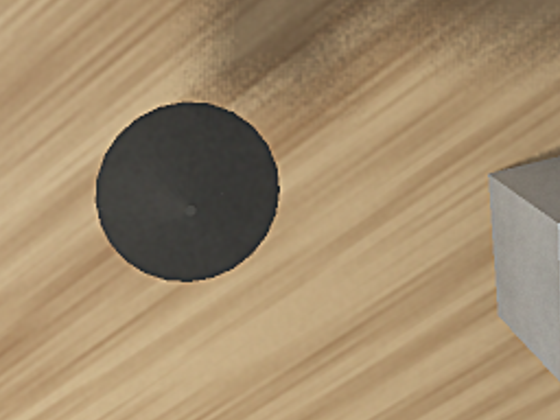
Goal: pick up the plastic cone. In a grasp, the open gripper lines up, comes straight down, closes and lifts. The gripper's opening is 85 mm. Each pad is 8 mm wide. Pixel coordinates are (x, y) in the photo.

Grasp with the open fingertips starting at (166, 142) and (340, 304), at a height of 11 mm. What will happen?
It slips out as the fingers close.
